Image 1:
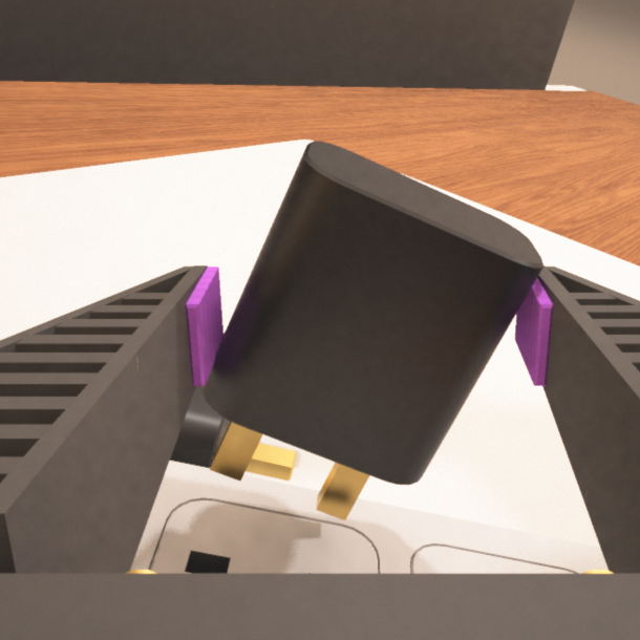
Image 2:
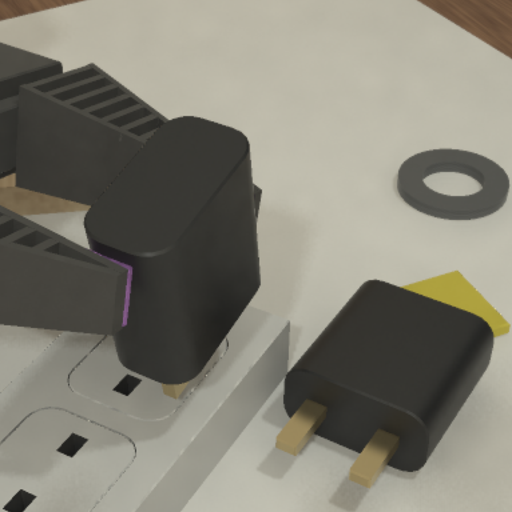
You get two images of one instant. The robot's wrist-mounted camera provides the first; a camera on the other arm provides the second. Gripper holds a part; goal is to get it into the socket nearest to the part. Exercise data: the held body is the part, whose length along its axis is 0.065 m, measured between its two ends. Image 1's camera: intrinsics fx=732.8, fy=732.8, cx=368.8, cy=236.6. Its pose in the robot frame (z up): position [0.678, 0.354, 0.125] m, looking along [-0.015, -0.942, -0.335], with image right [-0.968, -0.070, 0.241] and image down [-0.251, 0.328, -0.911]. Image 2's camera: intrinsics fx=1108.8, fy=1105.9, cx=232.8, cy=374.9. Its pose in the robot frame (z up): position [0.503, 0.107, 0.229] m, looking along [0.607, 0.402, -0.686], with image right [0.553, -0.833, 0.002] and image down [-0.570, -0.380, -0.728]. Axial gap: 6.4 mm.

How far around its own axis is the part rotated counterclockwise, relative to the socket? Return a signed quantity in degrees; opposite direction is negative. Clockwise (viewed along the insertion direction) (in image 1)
-0.3
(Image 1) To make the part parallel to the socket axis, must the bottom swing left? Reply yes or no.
no
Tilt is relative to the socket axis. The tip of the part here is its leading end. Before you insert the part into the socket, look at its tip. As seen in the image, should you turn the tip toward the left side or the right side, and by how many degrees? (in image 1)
The right side, 10.7 degrees
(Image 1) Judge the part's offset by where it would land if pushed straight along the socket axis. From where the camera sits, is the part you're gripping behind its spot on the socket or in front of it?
Behind
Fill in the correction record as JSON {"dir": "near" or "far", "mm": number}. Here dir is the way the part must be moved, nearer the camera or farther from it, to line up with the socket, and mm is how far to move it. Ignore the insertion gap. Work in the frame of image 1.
{"dir": "near", "mm": 14.9}
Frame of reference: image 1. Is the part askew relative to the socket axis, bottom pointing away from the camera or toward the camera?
toward
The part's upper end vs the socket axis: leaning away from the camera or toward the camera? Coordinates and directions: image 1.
away
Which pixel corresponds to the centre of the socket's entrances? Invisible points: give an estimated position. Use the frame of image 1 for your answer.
[268, 576]
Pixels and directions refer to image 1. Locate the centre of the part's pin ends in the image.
[278, 490]
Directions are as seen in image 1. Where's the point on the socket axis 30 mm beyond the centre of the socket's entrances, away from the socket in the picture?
[303, 439]
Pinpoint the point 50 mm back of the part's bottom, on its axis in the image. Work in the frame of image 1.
[387, 275]
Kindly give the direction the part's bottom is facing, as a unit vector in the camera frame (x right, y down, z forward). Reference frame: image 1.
[-0.42, 0.86, 0.30]
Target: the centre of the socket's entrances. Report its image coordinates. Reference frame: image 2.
[149, 361]
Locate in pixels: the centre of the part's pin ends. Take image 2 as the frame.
[197, 359]
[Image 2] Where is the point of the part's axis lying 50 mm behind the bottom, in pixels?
[176, 228]
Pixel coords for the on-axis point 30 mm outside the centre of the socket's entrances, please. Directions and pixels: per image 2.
[143, 275]
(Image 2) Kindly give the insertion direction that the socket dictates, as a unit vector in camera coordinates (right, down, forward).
[0.00, 0.73, 0.69]
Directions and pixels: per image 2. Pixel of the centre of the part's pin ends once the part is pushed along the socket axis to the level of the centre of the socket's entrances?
[198, 376]
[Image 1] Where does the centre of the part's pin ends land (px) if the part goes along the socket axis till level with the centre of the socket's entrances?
[272, 516]
